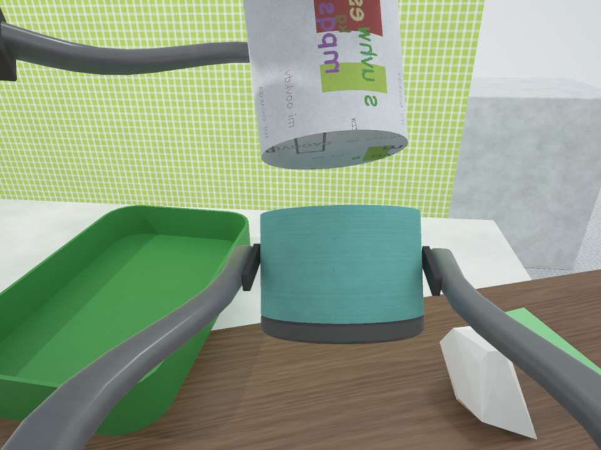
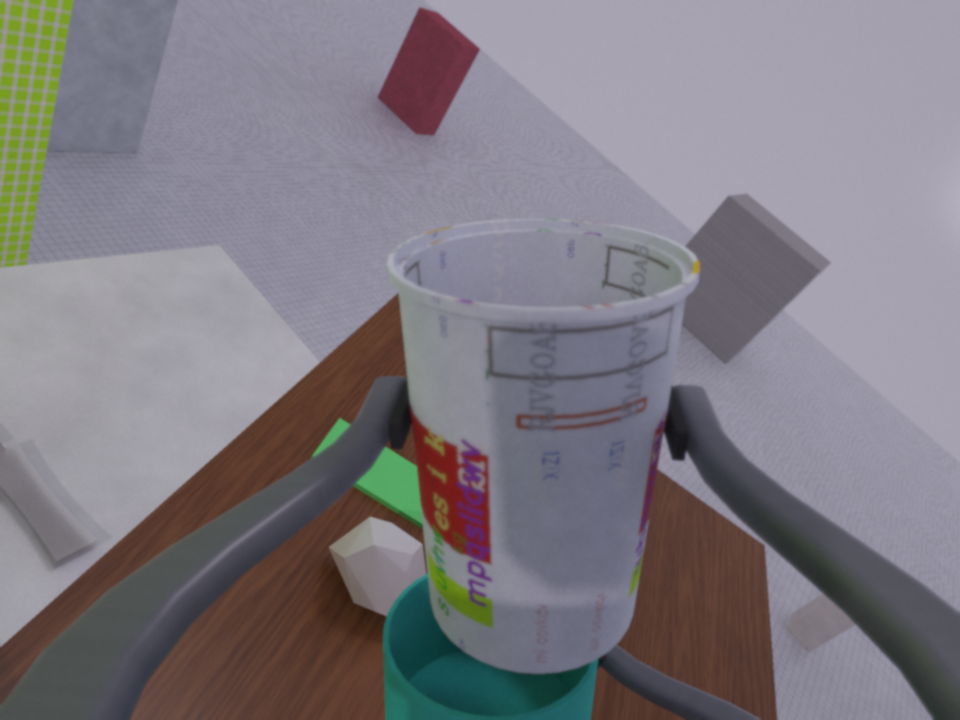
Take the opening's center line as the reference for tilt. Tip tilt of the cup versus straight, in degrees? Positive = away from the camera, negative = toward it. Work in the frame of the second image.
+4°
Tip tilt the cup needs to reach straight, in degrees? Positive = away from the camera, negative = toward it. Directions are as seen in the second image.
-4°
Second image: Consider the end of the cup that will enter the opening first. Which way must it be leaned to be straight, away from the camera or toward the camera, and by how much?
Toward the camera, 4°
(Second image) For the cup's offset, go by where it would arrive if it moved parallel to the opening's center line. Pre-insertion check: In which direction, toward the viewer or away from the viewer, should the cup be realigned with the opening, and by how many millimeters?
Away from the viewer, 6.2 mm
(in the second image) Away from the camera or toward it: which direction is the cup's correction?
Away from the camera.
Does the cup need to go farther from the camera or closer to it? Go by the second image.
Farther from the camera, by 6.2 mm.
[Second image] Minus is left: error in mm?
8.7 mm
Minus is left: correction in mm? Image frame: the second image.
-8.7 mm
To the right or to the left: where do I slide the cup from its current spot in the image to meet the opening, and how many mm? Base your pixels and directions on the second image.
To the left, 8.7 mm
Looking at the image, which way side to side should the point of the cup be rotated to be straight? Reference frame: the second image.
Left
